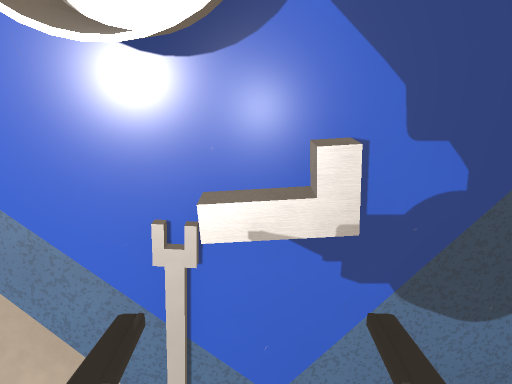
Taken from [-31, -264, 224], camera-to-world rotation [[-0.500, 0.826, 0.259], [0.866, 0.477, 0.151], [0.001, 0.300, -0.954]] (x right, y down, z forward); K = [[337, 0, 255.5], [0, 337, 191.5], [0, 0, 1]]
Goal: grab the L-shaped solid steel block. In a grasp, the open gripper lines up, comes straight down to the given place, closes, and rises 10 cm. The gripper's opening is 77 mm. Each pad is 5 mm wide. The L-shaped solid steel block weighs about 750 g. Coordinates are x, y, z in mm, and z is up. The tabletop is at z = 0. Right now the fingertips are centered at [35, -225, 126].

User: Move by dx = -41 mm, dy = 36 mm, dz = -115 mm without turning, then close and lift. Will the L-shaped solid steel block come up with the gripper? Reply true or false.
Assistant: true

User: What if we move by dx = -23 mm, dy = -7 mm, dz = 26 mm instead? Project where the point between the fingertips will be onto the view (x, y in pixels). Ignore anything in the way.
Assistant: [277, 310]

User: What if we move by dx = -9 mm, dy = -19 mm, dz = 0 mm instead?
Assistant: [219, 273]
